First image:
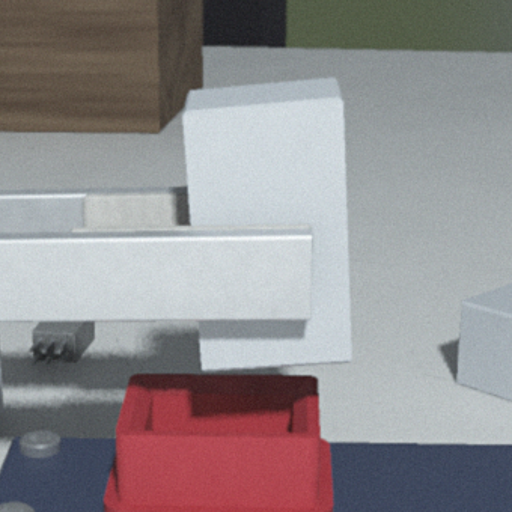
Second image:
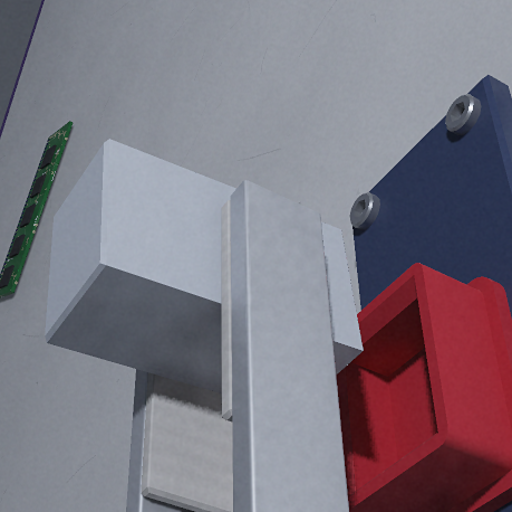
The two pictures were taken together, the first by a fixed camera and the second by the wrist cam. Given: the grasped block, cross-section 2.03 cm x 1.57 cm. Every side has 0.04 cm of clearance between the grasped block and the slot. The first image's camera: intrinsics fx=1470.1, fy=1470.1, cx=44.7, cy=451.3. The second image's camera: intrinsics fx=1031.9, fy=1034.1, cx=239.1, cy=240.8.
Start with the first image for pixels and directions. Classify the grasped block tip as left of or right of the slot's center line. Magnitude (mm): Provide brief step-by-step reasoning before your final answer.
Tip at (275, 349), slot at (220, 403)
Gap along the axis ≈ 8.4 mm
Pushed straight in, it lands at (274, 403)
Its miss has a component of 54.7 px right
Scale that way ≈ 6.99 px/mm
Offset = 54.7 / 6.99 = 7.8 mm
Final answer: right, 7.8 mm
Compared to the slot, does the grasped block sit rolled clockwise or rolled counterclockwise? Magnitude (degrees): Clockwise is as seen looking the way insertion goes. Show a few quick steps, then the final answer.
Across its tip, its midline runs from (207, 353) to (344, 344)
Matched to the slot, that would run from (207, 352) to (345, 345)
So it's rolled about 1° counterclockwise
Final answer: counterclockwise, 1°
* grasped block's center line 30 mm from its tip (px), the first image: (264, 138)
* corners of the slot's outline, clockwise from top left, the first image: (152, 382), (293, 383), (294, 427), (142, 425)
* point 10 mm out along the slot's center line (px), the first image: (220, 338)
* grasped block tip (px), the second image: (320, 321)
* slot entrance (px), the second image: (376, 388)
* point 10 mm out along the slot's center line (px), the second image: (314, 364)
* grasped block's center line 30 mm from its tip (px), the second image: (119, 253)
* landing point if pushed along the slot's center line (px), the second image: (369, 341)
